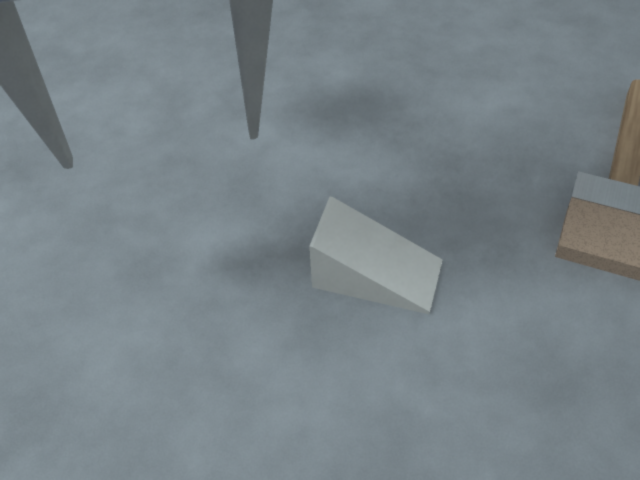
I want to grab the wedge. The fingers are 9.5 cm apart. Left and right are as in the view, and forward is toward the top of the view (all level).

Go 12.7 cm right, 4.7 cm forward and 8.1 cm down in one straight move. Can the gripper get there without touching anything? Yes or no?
Yes
